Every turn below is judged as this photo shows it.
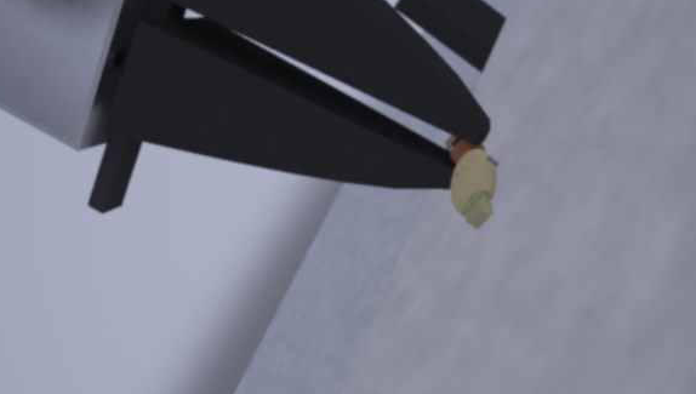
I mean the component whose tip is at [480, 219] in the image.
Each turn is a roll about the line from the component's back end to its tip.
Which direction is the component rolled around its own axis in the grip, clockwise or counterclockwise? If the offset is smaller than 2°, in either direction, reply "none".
Clockwise

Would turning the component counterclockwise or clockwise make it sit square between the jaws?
Counterclockwise
